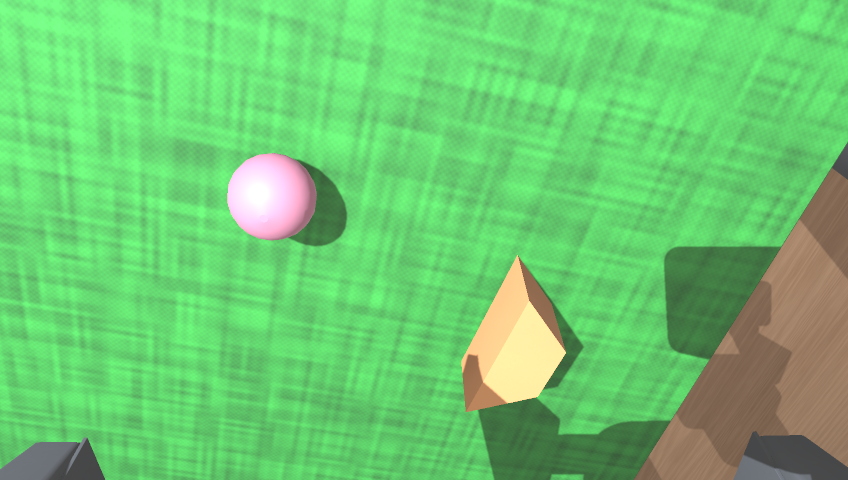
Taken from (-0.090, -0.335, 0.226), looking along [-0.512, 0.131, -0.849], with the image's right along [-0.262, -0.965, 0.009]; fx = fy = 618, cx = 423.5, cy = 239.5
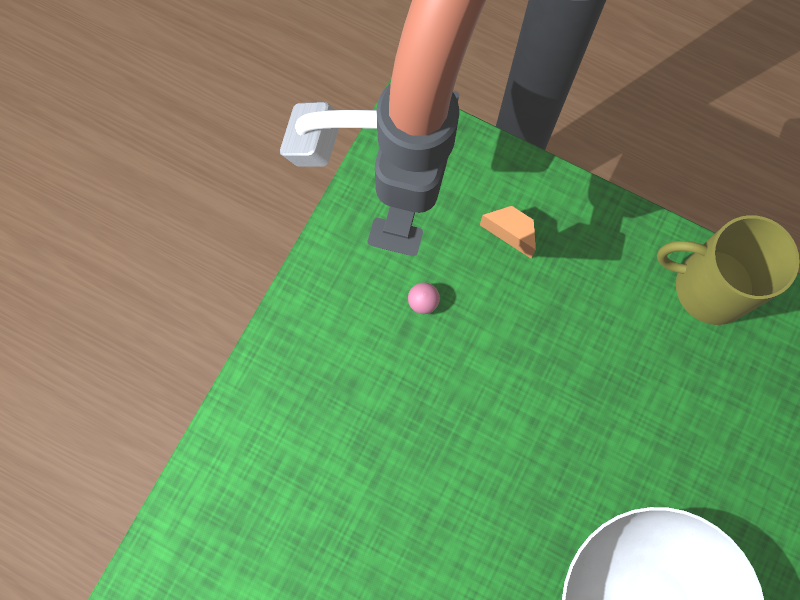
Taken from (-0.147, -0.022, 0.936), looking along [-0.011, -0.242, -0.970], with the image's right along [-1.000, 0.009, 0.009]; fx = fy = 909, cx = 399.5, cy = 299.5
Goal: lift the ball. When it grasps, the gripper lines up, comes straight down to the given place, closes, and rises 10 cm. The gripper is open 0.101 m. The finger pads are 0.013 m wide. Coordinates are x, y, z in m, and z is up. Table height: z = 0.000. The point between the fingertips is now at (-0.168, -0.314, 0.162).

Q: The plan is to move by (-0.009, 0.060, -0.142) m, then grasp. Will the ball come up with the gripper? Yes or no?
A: Yes
